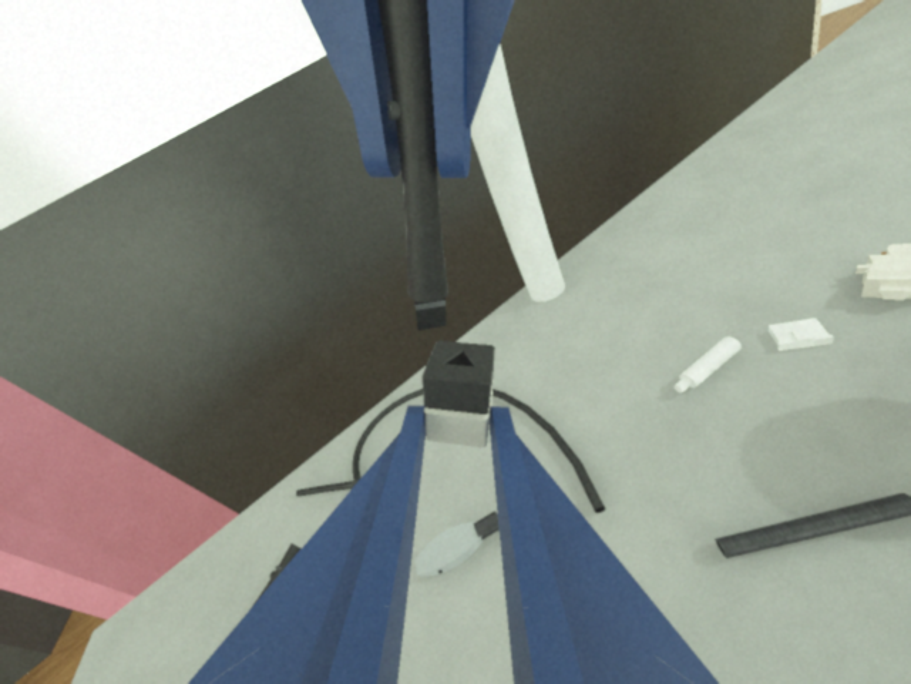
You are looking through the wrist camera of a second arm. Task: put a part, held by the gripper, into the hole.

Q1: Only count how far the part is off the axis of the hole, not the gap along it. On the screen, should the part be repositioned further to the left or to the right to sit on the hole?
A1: It should be repositioned further to the right.
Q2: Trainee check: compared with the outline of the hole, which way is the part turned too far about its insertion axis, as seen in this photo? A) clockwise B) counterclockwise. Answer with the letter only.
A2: B
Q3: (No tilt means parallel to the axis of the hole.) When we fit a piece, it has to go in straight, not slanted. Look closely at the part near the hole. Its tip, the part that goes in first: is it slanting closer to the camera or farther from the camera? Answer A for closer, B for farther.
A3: B
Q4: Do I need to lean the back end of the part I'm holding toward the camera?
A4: No.
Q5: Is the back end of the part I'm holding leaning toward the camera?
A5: Yes.
